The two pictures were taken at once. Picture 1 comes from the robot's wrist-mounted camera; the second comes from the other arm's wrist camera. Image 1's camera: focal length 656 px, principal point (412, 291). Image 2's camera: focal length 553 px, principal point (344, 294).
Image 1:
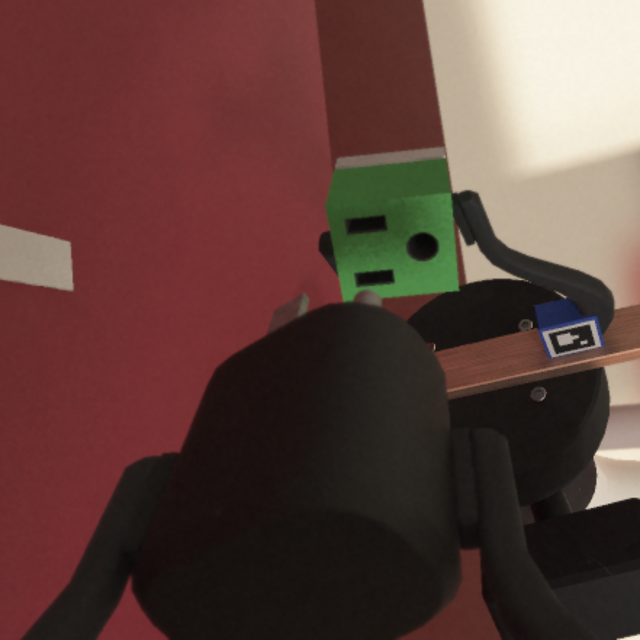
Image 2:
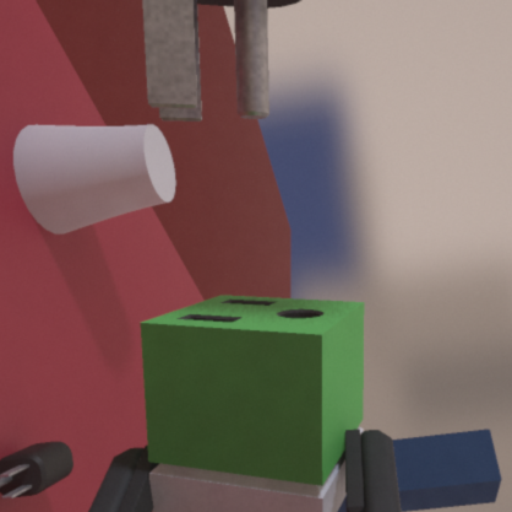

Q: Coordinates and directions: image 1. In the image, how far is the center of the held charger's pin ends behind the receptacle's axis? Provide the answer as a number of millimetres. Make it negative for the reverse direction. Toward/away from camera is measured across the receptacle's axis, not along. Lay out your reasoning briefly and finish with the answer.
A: Image 1: tip at (339, 316), receptacle at (394, 249)
Image 2: tip at (213, 115), receptacle at (262, 311)
Let g be the gap along the axis, d the offset away from image 1's camera, and s the offset to the right in image 1
s ≈ -9.2 mm
In image 1 it looks 11.6 mm out along the axis: 0.47 g + 0.88 d + 0.06 s = 11.6
In image 2 it looks 29.2 mm out along the axis: 0.98 g - 0.16 d - 0.11 s = 29.2
Solving: g = 28.5 mm, d = -1.4 mm
So: -1.4

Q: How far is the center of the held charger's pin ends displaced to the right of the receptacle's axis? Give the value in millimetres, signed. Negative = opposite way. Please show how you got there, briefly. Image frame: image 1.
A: Tip at (339, 316), receptacle at (394, 249)
Gap along the axis ≈ 28.4 mm
Pushed straight in, it lands at (351, 239)
Its miss has a component of 44.2 px to the left
Scale that way ≈ 4.82 px/mm
Offset = 44.2 / 4.82 = 9.2 mm
So: -9.2

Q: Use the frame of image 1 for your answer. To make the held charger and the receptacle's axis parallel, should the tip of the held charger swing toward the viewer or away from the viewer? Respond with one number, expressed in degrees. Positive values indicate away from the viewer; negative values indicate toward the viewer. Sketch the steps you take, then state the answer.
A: Tip at (339, 316)
50 mm back along its center line: (297, 579)
If it were straight, that would be at (297, 579)
The difference has a component of 0.0 px toward the viewer
At about 5.91 px/mm, that's 0.0 / 5.91 = 0.0 mm
Its rear end leans asin(0.0 / 50) = 0° that way
So: 0

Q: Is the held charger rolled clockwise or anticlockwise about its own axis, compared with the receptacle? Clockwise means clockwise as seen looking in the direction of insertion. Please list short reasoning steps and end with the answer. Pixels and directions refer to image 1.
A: Across its tip, its midline runs from (300, 337) to (379, 293)
Matched to the receptacle, that would run from (291, 320) to (386, 311)
So it's rolled about 27° anticlockwise
So: Anticlockwise

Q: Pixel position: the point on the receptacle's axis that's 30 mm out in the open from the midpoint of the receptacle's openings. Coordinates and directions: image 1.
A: (391, 332)

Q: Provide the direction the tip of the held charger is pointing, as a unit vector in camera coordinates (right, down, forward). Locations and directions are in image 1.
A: [-0.01, -0.52, 0.85]

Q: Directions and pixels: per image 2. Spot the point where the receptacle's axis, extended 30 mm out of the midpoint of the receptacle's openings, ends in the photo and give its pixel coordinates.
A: (258, 98)

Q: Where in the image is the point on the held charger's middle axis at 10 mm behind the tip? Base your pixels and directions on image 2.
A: (210, 44)

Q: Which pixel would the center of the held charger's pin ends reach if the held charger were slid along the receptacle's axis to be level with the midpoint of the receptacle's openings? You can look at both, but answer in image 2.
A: (220, 304)

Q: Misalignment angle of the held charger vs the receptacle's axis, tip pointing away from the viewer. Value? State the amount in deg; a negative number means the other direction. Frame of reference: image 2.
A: 0
